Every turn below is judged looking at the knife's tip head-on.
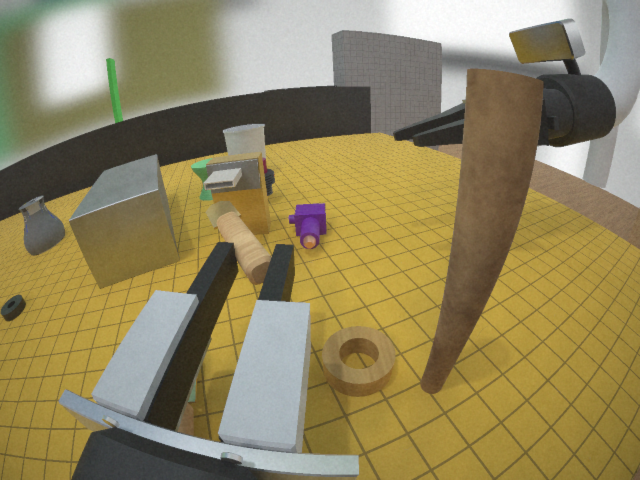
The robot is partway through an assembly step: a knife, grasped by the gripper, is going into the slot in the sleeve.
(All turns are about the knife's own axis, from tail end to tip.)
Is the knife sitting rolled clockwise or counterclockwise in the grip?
clockwise
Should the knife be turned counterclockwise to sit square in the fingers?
yes
